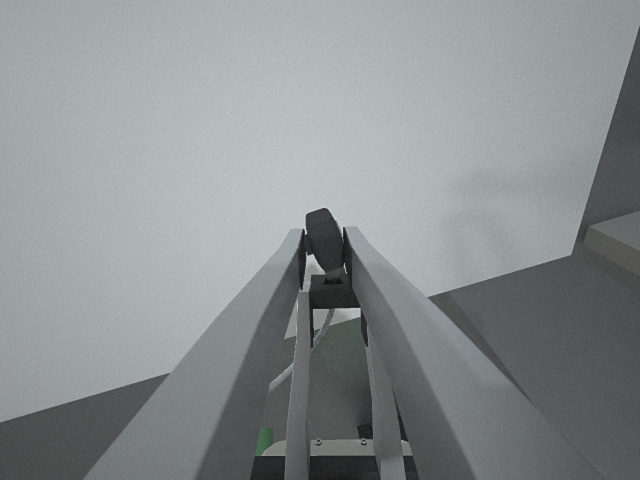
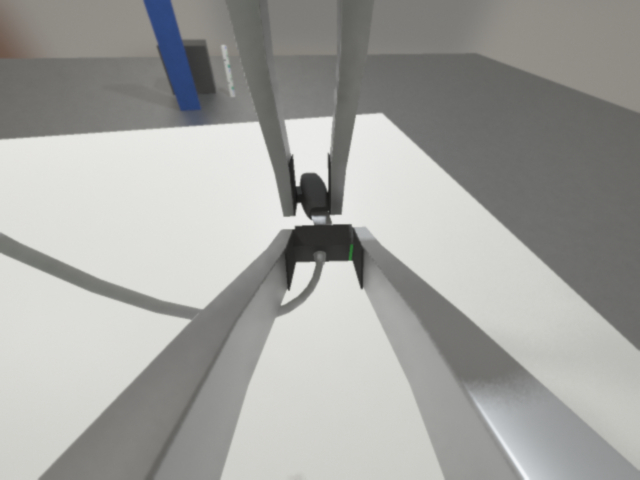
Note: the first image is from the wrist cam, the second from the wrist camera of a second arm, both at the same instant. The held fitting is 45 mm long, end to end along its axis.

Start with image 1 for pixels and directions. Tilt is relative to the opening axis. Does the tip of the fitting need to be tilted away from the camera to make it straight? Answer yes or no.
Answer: no

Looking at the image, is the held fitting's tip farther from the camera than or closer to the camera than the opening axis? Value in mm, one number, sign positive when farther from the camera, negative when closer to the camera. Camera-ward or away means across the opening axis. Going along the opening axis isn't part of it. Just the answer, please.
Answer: 0.3

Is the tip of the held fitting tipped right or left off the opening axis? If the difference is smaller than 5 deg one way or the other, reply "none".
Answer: right

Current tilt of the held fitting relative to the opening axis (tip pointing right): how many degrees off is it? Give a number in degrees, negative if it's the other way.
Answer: 12

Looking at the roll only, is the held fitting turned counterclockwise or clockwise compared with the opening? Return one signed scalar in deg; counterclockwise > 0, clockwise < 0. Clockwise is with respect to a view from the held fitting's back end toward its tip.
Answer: 11

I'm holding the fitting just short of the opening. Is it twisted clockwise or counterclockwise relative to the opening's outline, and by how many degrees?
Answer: Counterclockwise, 11 degrees.
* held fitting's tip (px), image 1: (336, 275)
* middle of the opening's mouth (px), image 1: (332, 281)
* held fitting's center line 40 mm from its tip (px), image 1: (320, 223)
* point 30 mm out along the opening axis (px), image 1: (332, 242)
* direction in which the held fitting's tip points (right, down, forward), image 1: [0.26, 0.77, 0.58]
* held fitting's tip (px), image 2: (322, 226)
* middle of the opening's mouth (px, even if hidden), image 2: (319, 232)
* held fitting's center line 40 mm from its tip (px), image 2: (309, 183)
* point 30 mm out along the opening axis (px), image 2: (318, 198)
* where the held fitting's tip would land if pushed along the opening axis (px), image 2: (322, 232)
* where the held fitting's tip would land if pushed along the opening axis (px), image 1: (336, 280)

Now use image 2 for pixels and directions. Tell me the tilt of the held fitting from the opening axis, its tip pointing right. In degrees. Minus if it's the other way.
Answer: 12
